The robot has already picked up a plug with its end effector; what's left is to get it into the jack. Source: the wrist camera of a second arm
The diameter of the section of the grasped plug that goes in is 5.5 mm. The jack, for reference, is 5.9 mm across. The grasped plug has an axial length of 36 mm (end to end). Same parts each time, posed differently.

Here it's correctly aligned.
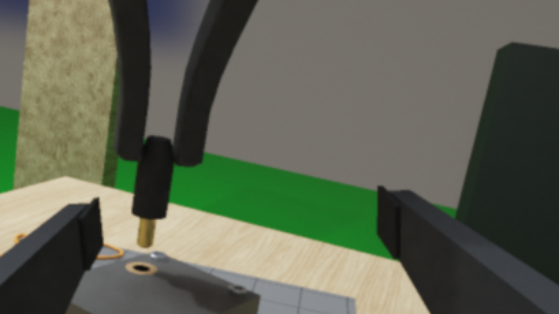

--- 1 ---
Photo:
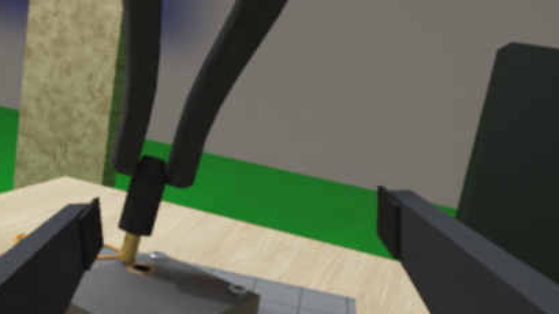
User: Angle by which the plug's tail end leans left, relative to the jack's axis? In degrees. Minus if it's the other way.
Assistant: -7
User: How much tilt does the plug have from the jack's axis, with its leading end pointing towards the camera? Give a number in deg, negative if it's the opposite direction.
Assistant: 7
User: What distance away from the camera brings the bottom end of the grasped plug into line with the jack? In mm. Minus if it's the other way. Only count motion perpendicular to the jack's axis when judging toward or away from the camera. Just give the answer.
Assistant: -2.2
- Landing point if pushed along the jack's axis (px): (125, 264)

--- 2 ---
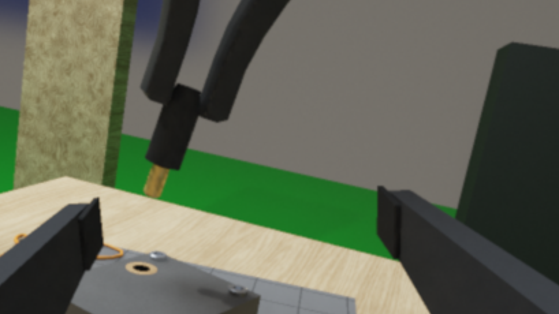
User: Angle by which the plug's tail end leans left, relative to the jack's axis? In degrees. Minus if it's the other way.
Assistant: -11
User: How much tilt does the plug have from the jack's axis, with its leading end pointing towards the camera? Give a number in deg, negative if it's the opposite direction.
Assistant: 2
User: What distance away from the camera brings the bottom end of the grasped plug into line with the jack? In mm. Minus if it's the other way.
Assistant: 2.6
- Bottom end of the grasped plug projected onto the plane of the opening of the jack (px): (140, 271)

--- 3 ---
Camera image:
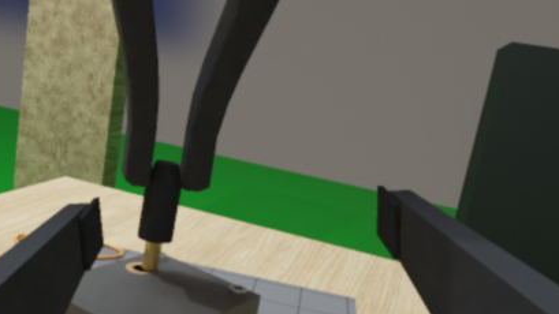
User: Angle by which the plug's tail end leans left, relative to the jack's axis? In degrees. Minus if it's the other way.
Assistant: -1
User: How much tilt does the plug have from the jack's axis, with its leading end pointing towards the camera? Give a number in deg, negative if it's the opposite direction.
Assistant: 2
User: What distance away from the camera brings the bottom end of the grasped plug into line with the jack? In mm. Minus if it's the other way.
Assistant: 1.0
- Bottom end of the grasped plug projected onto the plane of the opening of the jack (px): (149, 270)

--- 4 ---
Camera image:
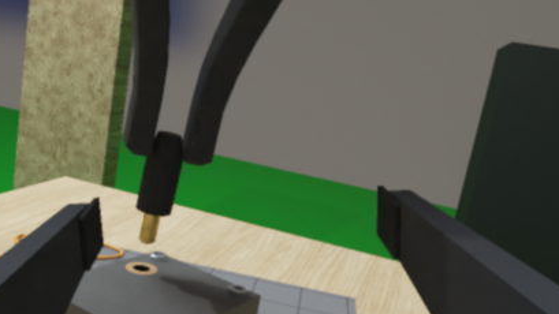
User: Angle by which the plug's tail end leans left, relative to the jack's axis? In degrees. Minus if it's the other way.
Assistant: -4
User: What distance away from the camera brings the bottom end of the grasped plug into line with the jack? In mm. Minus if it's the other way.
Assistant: 2.3
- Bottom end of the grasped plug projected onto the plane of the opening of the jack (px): (142, 271)

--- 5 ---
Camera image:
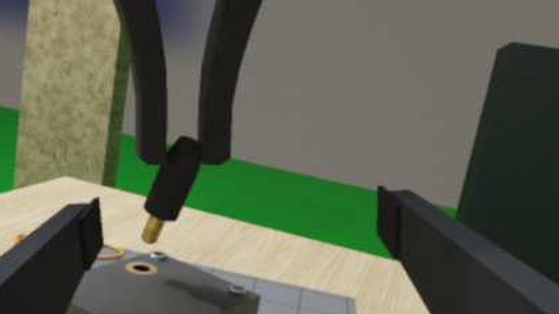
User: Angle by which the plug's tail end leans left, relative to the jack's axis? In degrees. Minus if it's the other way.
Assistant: -14
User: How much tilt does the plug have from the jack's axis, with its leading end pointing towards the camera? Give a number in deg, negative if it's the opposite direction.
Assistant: -8
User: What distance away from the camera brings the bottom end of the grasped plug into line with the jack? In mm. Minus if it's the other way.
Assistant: 4.0
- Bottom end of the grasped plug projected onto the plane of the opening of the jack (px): (143, 273)

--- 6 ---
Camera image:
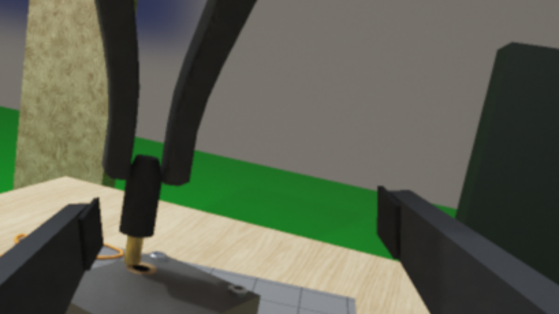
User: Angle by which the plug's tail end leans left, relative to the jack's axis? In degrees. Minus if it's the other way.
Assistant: -1
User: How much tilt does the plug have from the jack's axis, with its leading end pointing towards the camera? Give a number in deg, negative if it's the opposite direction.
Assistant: 2
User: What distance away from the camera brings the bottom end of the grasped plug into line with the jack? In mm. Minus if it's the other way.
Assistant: -0.5
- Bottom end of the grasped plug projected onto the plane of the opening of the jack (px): (131, 266)
